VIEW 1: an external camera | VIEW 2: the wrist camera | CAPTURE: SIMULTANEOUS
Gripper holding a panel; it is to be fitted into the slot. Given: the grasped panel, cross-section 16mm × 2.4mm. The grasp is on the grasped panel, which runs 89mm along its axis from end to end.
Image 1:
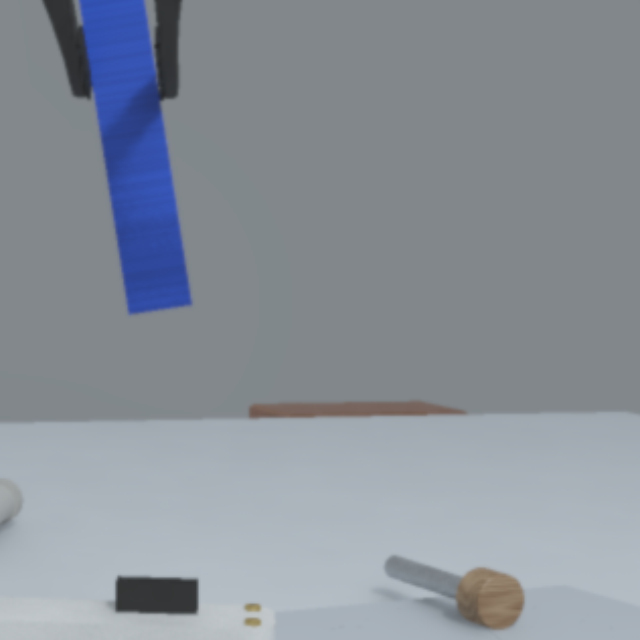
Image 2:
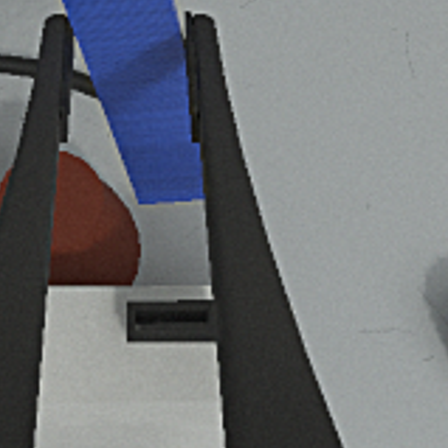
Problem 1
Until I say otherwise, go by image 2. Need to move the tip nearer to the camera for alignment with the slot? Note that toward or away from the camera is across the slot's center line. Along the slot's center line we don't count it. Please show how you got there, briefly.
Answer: Image 2: tip at (180, 196), slot at (171, 315)
Image 1: tip at (160, 309), slot at (157, 579)
Let g be the gap along the axis, d the offset away from image 2's camera, and s the offset to the right in image 2
s ≈ 0.2 mm
In image 2 it looks 21.6 mm out along the axis: 0.37 g + 0.93 d = 21.6
In image 1 it looks 67.1 mm out along the axis: 0.98 g + 0.2 d - 0.03 s = 67.1
Solving: g = 69.4 mm, d = -4.4 mm
Final answer: no
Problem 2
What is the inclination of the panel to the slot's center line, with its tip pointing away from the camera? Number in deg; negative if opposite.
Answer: +1
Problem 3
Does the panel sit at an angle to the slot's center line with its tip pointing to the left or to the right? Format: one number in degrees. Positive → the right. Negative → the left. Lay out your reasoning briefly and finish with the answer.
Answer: Tip at (180, 196)
50 mm back along its center line: (136, 57)
If it were straight, that would be at (190, 53)
The difference has a component of 53.4 px to the left
At about 6.26 px/mm, that's 53.4 / 6.26 = 8.5 mm
Its back end leans asin(8.5 / 50) = 10° that way, so its tip points to the right
Final answer: +10
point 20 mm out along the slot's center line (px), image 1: (158, 502)
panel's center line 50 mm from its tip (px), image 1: (129, 112)
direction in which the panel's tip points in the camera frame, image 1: [0.16, 0.99, 0.03]
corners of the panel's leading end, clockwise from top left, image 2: (139, 193), (222, 187), (223, 198), (139, 205)
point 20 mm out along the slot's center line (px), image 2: (173, 280)
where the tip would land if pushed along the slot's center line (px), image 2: (171, 332)
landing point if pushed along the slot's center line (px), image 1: (155, 583)
